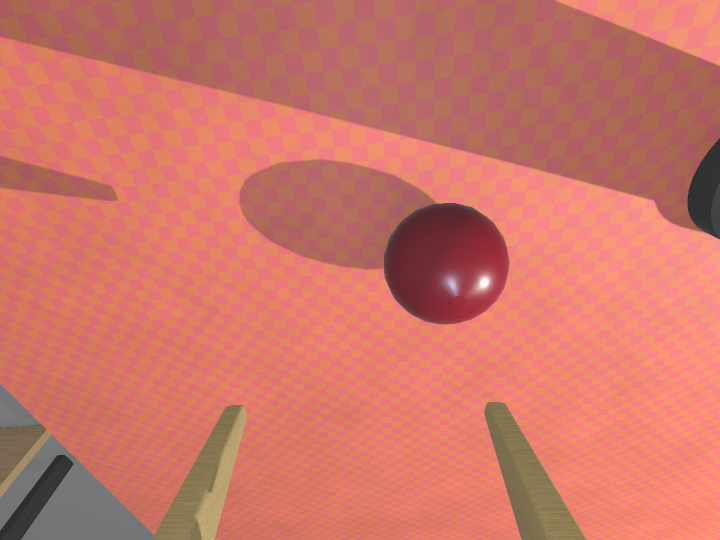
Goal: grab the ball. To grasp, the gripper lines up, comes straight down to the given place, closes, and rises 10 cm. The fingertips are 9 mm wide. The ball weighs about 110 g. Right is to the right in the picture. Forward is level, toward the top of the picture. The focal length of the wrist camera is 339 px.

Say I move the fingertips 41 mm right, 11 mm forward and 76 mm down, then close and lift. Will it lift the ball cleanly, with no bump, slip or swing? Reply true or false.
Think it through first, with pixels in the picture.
Open fingertips: (352, 279) and (519, 277)
Their height above the table: 44 mm
Way in: clear.
The fingers overlap it by 25 mm from their tips.
Width at the pads: 66 mm
Once gripped, the pads press on it about 10° from head-on.
Weight: about 110 g
Center of mass: (443, 263), 4 mm horizontally from the middle of where it's gripped
The pads can hold that.
Answer: true

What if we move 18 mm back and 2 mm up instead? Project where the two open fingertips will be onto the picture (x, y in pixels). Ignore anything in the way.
(251, 443) and (477, 440)

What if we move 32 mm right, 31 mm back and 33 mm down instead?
(334, 392) and (514, 389)

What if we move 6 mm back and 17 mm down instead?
(258, 384) and (470, 381)

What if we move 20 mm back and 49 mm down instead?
(277, 353) and (449, 351)
